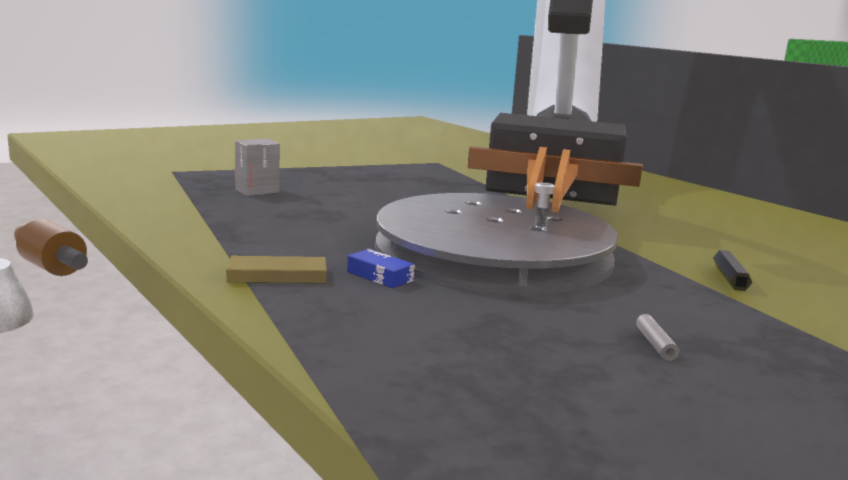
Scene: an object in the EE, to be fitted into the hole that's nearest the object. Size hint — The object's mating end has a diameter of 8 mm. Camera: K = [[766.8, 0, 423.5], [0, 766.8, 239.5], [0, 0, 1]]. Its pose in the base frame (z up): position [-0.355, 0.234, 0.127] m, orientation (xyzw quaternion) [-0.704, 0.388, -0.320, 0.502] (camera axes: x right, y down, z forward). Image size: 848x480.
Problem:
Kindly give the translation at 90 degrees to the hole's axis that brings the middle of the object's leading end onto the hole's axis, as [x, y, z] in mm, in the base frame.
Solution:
[0.3, 1.8, 0.0]
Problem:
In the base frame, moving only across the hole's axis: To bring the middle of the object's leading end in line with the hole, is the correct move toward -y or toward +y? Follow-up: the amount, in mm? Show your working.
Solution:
Move to the right ≈ -1.6 mm, along [0.34, -0.94, 0.00]
Move away from the viewer ≈ 0.9 mm, along [0.94, 0.34, 0.00]
y: -1.6 × -0.94 + 0.9 × 0.34 = 1.8 mm
Final answer: 1.8 mm +y
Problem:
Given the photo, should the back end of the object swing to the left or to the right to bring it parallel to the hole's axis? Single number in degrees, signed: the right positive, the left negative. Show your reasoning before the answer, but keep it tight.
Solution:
Leading end at (540, 226)
20 mm back along its center line: (543, 195)
If it were straight, that would be at (543, 196)
The difference has a component of 0.1 px to the left
At about 1.6 px/mm, that's 0.1 / 1.6 = 0.1 mm
Its back end leans asin(0.1 / 20) = 0° that way
Final answer: 0
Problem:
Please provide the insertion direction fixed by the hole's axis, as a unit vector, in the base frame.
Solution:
[0.00, 0.00, -1.00]
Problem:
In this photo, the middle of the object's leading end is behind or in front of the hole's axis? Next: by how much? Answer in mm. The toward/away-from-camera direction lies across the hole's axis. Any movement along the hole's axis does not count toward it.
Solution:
Can't tell exactly from this view: somewhere between 7.0 mm in front and 4.0 mm behind. I'd look again from closer, or from another side.
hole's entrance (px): (537, 228)
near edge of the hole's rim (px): (537, 230)
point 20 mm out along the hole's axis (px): (541, 198)
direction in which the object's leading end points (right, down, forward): [-0.07, 0.97, 0.23]
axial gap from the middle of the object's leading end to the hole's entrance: 1.8 mm
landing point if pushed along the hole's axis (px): (540, 229)
